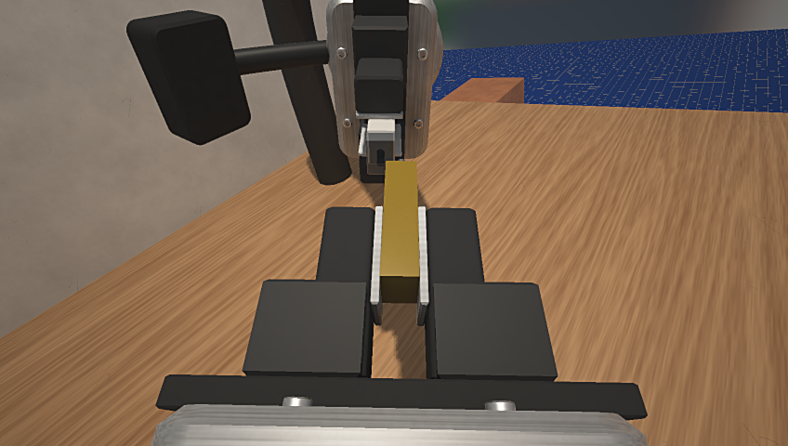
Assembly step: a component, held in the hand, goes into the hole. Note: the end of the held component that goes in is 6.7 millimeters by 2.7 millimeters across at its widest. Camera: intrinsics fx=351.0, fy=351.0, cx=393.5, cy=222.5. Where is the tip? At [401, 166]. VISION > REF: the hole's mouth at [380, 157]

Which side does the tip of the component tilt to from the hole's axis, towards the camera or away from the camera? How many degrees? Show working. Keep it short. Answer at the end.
If it were straight, the component would be seen about 32° from end-on
It's seen about 42° from end-on
Its rear end leans 42 - 32 = 10° away from the camera, so its tip points towards the camera
So: 10° towards

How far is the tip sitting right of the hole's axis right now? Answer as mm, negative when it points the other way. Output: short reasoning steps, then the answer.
Tip at [401, 166], hole at [380, 157]
Gap along the axis ≈ 10.0 mm
Pushed straight in, it lands at [400, 150]
Its miss has a component of 20.0 px right
Scale that way ≈ 2.85 px/mm
Offset = 20.0 / 2.85 = 7.0 mm
So: 7.0

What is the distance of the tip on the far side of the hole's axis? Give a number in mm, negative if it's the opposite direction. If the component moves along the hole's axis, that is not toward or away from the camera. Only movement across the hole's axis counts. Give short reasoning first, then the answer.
Tip at [401, 166], hole at [380, 157]
Gap along the axis ≈ 10.0 mm
Pushed straight in, it lands at [400, 150]
Its miss has a component of 7.3 px towards the camera
Scale that way ≈ 2.52 px/mm
Offset = 7.3 / 2.52 = 2.9 mm
So: -2.9
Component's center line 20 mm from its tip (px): [400, 212]
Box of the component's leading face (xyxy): [397, 158, 405, 173]
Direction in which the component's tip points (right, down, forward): [0.02, -0.78, 0.62]
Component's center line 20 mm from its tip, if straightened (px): [402, 203]
